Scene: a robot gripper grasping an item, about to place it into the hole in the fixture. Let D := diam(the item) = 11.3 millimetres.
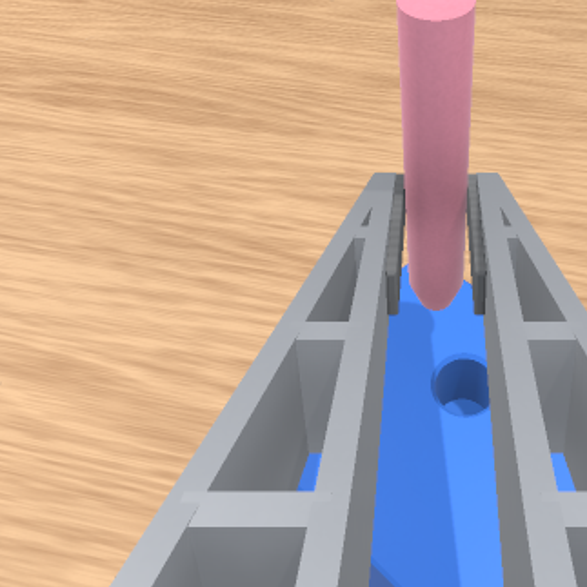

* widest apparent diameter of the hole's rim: 61 px
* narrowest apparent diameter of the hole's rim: 56 px
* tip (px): (436, 296)
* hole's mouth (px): (465, 384)
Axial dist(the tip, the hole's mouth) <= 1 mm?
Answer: no
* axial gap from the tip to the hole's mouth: 11.4 mm
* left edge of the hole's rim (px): (435, 382)
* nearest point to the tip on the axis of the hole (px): (466, 355)
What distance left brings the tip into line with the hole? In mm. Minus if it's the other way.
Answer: -6.6
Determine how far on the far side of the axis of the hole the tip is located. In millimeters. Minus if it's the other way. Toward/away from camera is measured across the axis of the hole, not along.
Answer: 13.5
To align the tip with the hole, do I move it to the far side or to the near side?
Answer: near side
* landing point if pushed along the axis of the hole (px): (436, 326)
